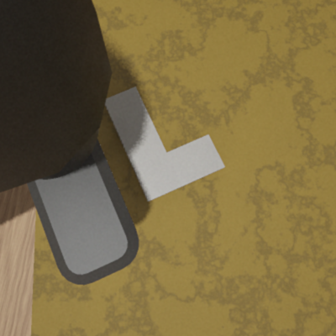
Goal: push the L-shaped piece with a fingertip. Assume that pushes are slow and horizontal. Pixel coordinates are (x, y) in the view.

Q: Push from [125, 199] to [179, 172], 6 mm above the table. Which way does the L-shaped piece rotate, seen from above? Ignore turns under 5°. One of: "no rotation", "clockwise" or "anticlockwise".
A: anticlockwise

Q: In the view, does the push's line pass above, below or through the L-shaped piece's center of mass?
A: Below it

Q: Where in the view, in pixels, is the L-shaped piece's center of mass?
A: [156, 148]

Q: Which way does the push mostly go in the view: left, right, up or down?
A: right
